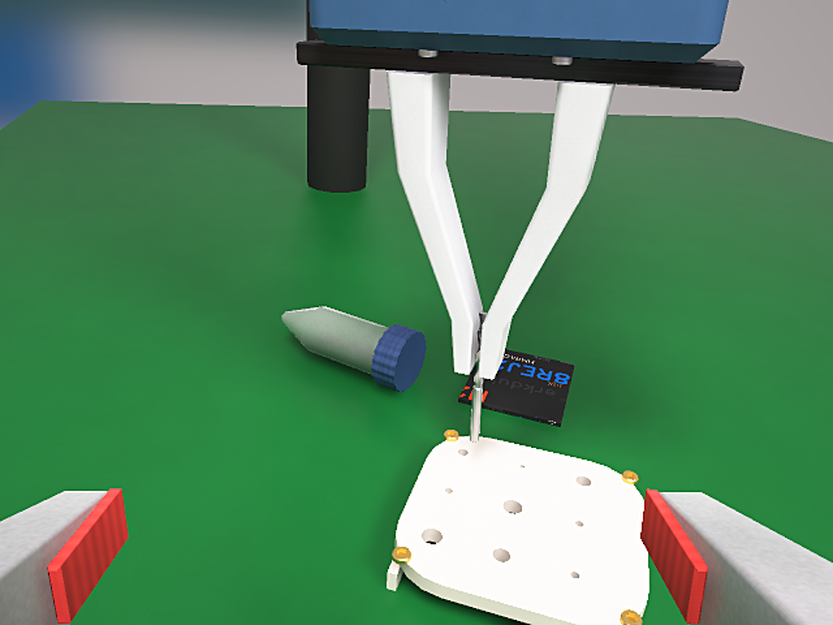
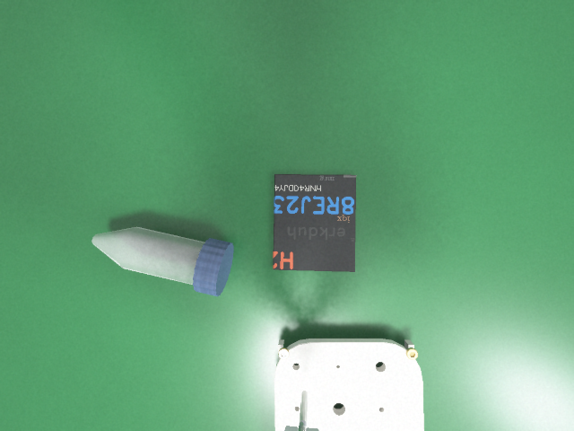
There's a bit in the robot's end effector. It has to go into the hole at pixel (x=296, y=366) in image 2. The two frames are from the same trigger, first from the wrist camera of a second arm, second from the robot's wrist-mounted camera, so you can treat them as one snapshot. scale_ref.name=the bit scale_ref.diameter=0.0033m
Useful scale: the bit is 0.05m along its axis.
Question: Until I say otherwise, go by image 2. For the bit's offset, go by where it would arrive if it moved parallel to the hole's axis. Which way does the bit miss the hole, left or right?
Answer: right

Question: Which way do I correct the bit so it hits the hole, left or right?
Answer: left

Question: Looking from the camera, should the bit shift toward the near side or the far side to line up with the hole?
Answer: Near side

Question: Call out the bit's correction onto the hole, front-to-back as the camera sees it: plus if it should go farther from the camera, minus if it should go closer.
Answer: -7 mm

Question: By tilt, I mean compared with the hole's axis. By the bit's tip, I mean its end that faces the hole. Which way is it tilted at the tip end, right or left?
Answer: right
